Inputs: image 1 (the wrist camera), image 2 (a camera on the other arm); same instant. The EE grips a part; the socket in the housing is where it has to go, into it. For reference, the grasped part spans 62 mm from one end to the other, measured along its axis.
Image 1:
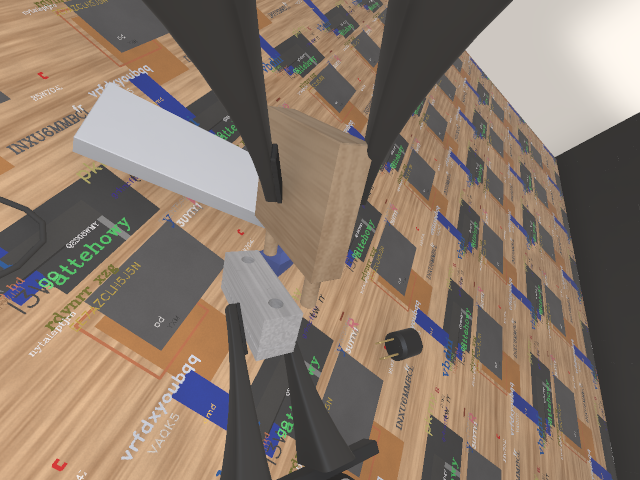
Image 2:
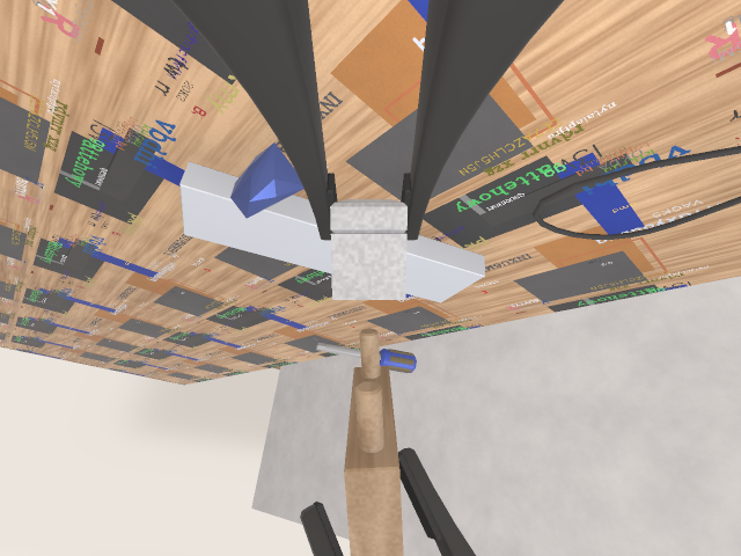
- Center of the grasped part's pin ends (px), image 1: x=286, y=276
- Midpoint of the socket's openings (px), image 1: x=260, y=279
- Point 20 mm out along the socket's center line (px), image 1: x=267, y=243
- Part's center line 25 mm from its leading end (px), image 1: x=296, y=222
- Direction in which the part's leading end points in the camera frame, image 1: [-0.18, 0.87, 0.46]
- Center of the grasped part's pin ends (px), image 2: x=368, y=354
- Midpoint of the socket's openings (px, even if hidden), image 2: x=369, y=276
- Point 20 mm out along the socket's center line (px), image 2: x=369, y=335
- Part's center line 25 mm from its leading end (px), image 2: x=373, y=435
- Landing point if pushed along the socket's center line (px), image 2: x=368, y=294
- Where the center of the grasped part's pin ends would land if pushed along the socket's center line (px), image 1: x=279, y=308
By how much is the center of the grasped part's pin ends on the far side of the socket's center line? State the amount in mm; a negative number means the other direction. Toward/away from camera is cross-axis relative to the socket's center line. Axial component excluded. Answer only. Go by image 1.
-19.3
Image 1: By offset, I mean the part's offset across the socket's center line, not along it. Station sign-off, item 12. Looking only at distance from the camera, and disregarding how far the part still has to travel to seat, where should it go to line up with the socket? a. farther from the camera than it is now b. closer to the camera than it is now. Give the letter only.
a
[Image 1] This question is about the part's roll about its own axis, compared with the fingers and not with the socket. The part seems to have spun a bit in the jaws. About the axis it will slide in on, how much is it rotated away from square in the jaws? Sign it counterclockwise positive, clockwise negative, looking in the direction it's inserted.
30°
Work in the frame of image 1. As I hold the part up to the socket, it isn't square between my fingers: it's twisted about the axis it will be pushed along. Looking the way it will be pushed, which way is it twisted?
Counterclockwise
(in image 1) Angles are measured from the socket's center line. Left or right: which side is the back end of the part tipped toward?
Left
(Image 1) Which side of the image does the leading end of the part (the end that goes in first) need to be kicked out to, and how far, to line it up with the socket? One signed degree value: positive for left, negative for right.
3°
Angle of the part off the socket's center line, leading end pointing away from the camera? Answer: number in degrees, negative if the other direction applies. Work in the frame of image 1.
+2
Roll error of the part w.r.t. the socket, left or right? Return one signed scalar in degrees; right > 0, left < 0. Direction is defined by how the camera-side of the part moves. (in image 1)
0
